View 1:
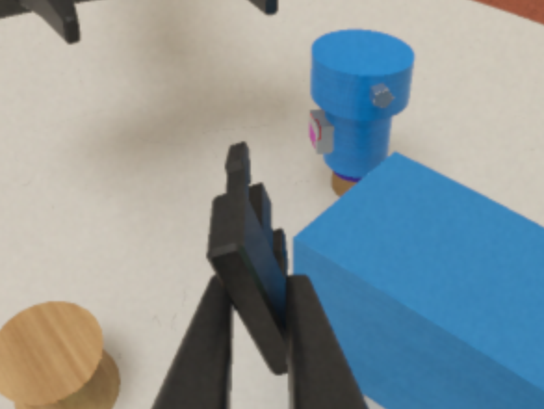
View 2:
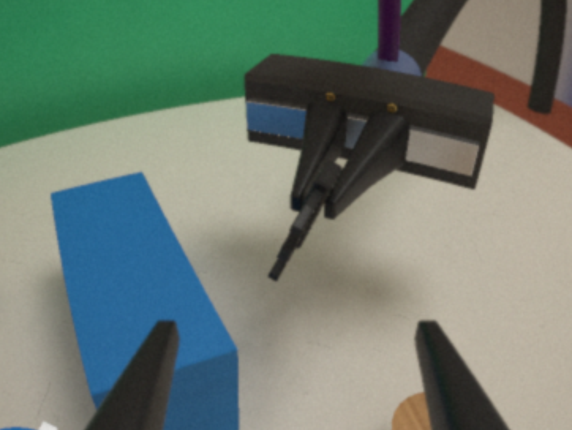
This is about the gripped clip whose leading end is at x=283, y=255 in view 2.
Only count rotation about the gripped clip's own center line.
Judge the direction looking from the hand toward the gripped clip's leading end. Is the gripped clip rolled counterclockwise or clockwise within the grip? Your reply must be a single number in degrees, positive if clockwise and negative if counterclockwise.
-20
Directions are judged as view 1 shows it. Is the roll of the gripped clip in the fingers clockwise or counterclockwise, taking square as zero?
Counterclockwise
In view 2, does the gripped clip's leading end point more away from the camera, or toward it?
Toward
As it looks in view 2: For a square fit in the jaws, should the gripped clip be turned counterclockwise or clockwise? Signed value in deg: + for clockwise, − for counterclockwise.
-20
